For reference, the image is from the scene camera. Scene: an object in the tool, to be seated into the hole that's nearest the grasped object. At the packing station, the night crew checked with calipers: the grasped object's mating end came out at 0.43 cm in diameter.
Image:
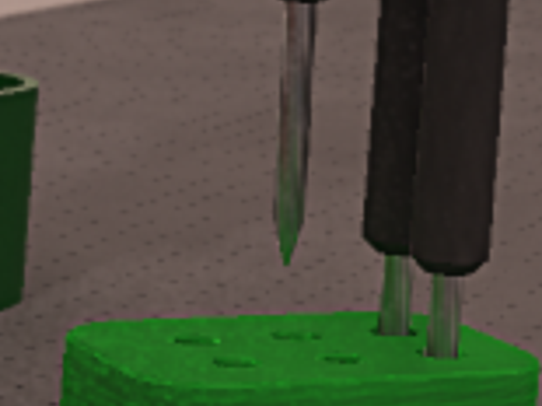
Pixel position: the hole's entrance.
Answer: [295, 335]
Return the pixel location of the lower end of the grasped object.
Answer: [286, 265]
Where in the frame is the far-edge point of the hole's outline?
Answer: [296, 331]
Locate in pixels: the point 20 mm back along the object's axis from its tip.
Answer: [294, 117]
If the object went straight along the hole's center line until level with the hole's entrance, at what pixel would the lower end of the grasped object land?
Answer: [281, 330]
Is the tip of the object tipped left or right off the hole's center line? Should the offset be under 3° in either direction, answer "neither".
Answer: neither
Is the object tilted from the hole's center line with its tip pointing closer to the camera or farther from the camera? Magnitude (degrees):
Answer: 3° farther
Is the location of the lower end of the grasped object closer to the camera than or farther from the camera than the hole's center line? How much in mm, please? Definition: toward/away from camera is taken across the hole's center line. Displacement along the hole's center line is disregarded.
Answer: Hard to tell from this view: probably between 1.0 mm closer and 9.0 mm farther. A closer look or another angle would help.
